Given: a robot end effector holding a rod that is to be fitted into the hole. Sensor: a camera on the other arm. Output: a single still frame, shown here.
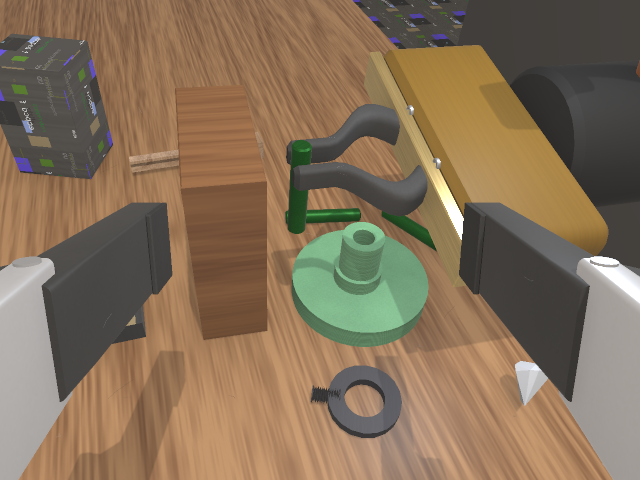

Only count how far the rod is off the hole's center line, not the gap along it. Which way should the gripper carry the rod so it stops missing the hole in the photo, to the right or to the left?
It should carry it to the right.
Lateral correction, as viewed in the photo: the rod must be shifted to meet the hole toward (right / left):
Right
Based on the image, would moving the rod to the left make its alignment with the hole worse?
Yes
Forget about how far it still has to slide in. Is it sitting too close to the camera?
Yes
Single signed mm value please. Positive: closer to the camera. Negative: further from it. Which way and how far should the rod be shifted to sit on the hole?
-10
